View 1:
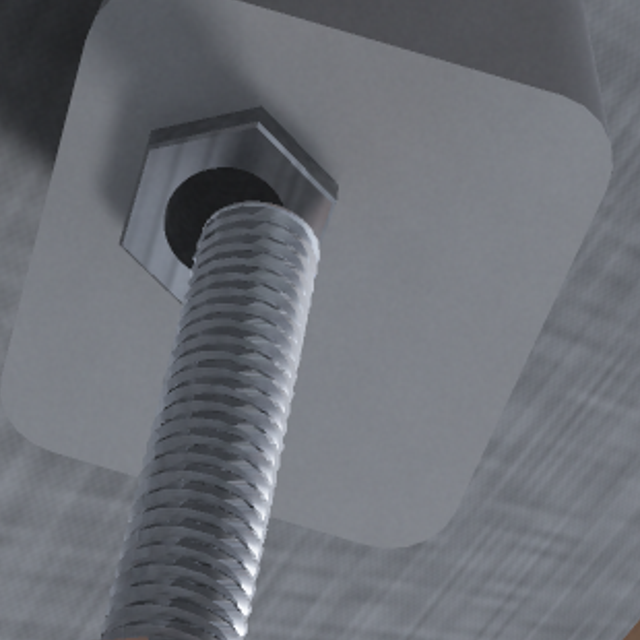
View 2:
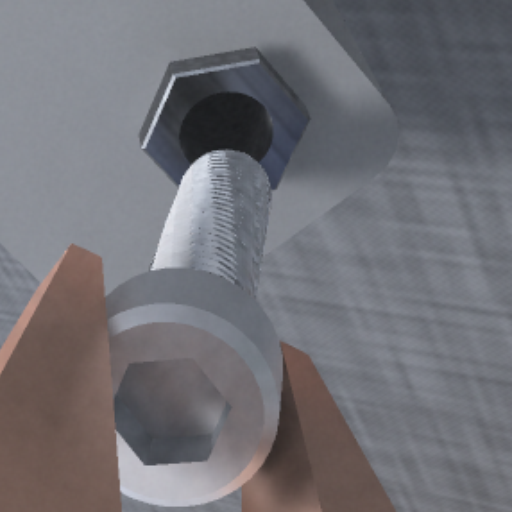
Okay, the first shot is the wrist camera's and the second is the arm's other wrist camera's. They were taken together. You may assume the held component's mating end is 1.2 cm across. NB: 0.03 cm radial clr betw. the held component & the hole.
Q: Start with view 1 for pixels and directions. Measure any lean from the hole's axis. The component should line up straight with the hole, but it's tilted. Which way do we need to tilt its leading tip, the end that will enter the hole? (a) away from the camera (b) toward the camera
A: a
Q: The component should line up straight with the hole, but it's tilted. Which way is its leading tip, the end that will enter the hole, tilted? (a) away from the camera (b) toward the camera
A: b
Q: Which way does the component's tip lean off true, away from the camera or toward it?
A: Toward
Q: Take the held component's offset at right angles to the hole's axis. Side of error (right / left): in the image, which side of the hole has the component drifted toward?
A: Right
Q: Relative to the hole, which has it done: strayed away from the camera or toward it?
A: toward
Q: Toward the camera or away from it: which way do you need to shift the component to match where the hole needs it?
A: Away
